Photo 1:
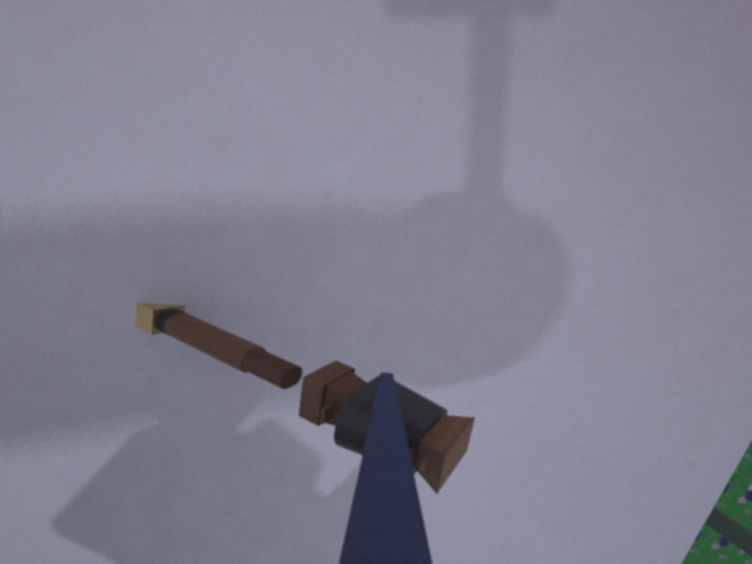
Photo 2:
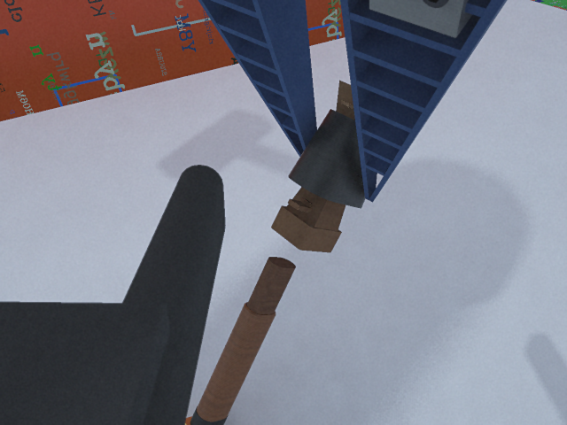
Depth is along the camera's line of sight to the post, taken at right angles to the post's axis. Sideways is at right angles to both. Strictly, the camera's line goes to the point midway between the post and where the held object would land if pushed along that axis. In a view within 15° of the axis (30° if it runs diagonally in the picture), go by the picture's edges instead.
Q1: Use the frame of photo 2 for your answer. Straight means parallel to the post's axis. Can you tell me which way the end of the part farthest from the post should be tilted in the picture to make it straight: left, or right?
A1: Left

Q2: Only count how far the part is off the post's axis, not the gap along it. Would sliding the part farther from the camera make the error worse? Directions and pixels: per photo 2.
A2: Yes

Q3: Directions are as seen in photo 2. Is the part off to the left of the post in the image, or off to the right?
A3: It's off to the right.

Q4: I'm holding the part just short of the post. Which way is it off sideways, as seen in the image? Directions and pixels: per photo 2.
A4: Right.
